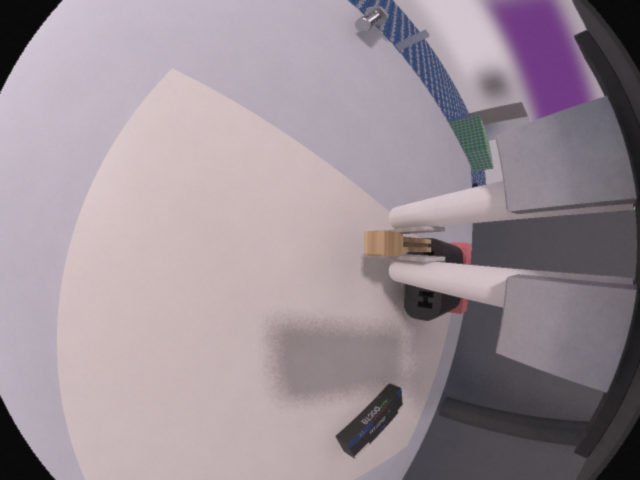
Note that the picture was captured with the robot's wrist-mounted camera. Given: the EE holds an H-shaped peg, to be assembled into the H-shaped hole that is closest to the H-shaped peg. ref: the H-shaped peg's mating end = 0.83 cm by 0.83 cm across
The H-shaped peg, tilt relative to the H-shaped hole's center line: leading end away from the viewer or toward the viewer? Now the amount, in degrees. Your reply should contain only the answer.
away, 2°
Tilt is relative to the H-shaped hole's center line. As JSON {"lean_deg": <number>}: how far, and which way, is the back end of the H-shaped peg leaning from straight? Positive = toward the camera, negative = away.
{"lean_deg": 2}
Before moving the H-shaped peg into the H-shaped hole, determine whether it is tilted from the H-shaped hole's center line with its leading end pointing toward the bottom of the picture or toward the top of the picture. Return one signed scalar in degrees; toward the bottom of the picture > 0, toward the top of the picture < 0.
-4
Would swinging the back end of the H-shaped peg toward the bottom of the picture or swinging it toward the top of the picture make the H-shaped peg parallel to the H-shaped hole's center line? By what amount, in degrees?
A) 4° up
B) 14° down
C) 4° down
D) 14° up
A
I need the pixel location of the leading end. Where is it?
(425, 245)
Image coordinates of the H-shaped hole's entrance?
(428, 257)
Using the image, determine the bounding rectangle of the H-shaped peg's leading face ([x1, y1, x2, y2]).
[420, 239, 431, 251]
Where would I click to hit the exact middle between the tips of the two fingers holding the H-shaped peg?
(397, 244)
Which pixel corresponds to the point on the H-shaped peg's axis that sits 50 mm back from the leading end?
(386, 243)
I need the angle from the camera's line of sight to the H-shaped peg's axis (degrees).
23°
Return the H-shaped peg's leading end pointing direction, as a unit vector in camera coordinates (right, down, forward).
[0.75, 0.02, 0.66]
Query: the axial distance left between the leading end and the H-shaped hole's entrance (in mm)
6 mm
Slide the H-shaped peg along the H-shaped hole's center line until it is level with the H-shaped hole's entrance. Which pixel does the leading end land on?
(429, 246)
